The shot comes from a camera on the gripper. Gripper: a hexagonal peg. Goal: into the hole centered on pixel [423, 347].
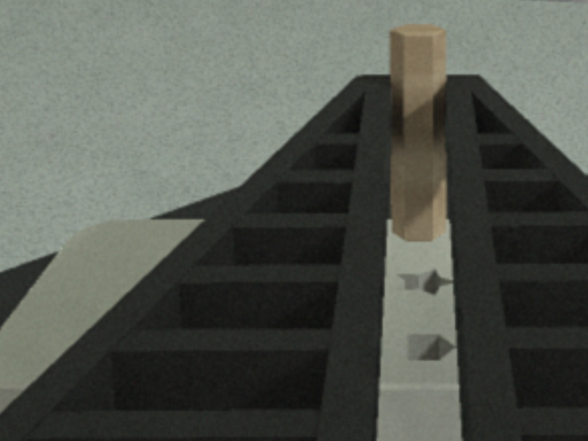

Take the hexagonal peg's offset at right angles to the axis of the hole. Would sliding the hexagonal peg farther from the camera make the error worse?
Yes
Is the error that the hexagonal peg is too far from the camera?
Yes
